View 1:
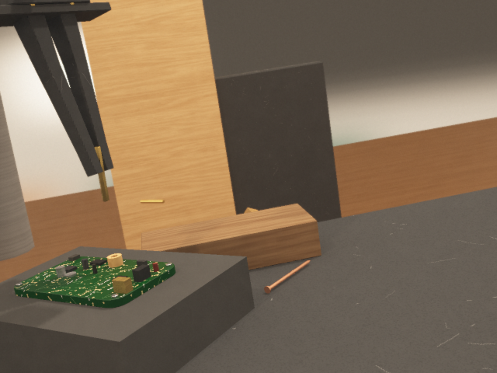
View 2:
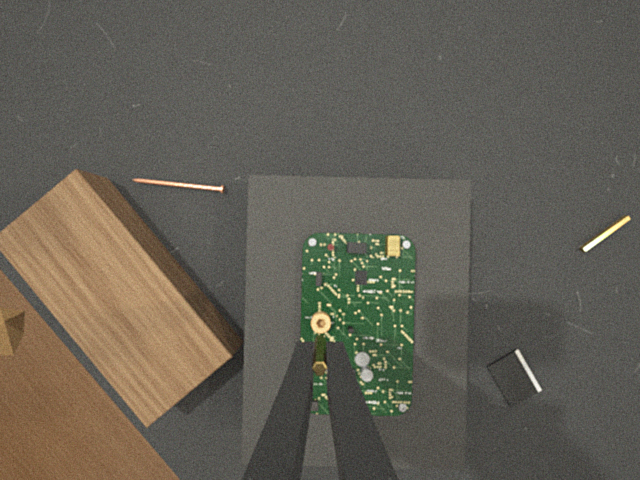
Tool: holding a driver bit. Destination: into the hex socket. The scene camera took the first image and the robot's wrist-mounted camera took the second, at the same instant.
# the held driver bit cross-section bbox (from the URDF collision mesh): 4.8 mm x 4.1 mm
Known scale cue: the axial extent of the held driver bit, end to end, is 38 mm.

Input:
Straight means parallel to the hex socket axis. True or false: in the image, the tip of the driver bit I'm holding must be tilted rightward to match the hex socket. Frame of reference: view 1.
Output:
True

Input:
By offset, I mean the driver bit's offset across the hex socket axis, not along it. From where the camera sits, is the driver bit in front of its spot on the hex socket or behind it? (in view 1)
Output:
in front

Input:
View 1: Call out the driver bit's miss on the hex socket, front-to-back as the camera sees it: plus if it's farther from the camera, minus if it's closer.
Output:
-2.2 mm

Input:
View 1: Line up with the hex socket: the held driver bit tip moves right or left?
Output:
Left

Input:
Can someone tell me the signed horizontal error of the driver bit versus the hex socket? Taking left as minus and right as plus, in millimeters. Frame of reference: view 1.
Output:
+2.1 mm
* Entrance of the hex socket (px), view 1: (114, 256)
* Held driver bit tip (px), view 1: (106, 200)
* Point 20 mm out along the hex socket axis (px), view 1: (108, 229)
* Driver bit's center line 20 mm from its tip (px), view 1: (101, 172)
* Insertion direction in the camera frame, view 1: [0.15, 0.97, 0.21]
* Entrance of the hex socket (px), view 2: (320, 323)
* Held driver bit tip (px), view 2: (320, 339)
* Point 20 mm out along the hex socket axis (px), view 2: (320, 333)
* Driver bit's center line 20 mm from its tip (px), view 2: (320, 352)
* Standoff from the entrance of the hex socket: 40.6 mm
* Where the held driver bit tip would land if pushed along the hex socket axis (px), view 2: (320, 317)
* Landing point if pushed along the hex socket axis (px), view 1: (117, 256)

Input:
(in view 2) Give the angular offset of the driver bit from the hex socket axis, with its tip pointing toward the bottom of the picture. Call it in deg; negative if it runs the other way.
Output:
2
